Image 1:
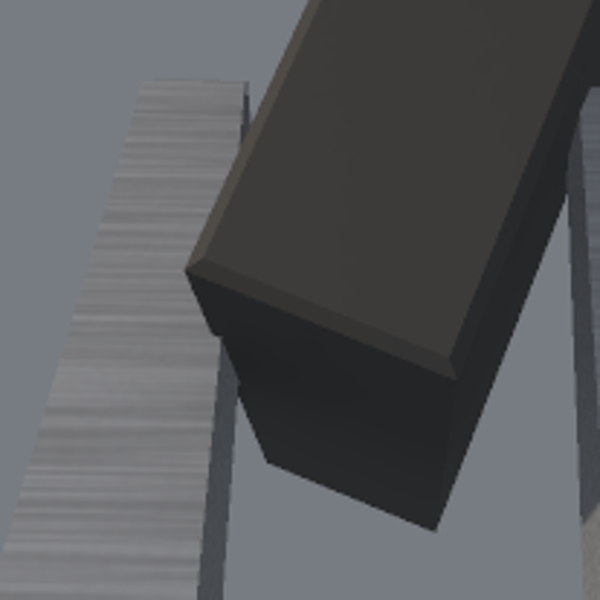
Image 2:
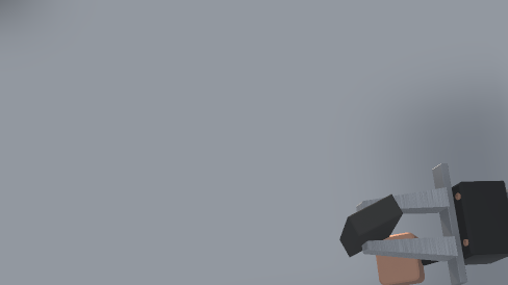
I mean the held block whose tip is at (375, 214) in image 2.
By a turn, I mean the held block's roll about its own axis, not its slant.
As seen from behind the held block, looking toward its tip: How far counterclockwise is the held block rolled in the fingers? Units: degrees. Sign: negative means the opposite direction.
-21.3
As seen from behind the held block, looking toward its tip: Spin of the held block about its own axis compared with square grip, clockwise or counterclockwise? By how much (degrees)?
Clockwise, 21.3 deg
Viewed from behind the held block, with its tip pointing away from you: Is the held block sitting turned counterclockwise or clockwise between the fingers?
Clockwise
